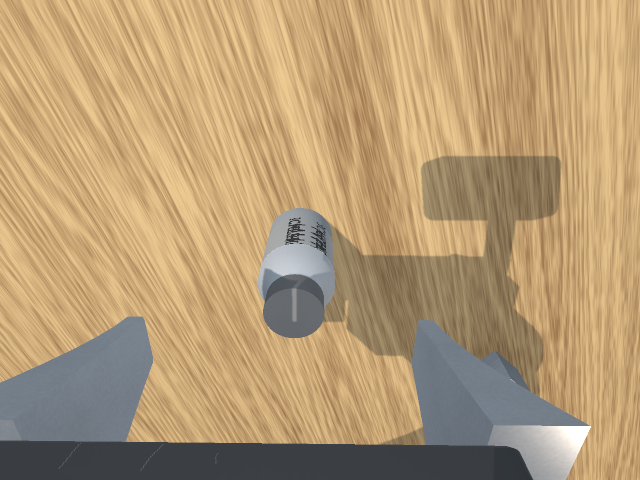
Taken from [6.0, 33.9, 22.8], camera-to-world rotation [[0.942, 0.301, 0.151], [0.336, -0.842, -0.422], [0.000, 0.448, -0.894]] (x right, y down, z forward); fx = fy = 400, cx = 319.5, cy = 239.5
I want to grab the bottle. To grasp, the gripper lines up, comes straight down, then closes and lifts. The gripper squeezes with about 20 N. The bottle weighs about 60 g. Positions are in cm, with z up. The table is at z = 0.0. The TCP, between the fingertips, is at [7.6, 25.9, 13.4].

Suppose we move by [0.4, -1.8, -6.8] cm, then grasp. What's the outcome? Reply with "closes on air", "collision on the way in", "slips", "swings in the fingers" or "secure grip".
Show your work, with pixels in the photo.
Open fingertips: [206, 272] and [375, 274]
Their height above the table: 6.6 cm
Way in: clear.
The fingers overlap it by 1.4 cm from their tips.
Width at the pads: 2.7 cm
Once gripped, the pads press on it head-on.
Weight: about 60 g
Center of mass: [298, 265], 0.9 cm horizontally from the middle of where it's gripped
The pads can hold that.
Answer: secure grip
